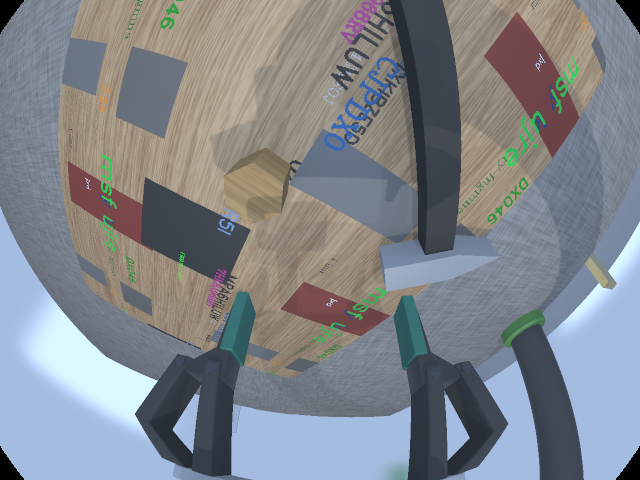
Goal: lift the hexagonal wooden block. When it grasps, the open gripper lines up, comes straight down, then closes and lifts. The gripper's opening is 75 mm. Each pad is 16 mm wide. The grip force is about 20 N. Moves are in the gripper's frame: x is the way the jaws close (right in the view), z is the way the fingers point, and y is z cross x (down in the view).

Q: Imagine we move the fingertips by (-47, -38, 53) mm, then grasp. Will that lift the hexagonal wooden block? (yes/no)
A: yes
